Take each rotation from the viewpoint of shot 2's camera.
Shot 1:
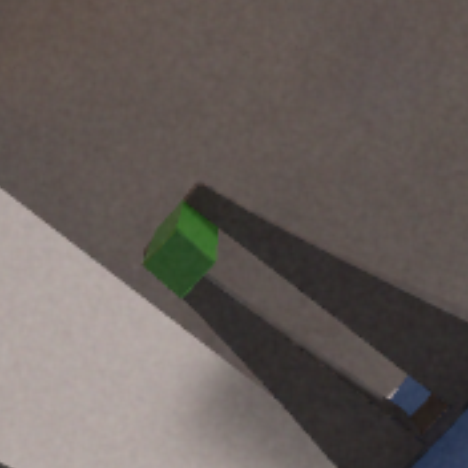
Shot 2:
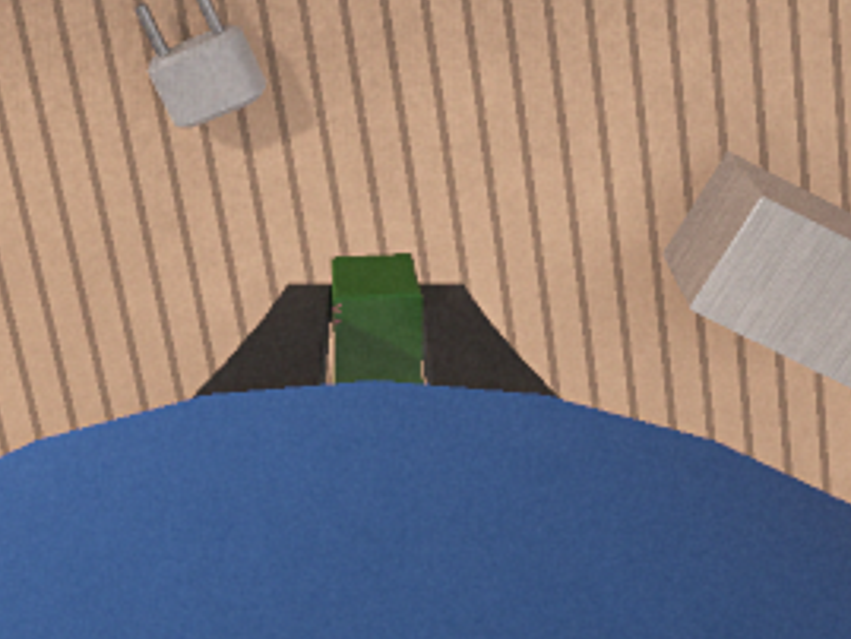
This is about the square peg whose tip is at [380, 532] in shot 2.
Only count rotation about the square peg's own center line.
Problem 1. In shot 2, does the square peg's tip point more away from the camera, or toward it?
Away
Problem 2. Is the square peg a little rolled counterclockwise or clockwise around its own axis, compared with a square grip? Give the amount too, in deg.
Counterclockwise, 4 degrees
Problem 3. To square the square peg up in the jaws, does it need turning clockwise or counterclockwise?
Clockwise
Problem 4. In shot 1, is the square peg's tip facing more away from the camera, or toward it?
Toward
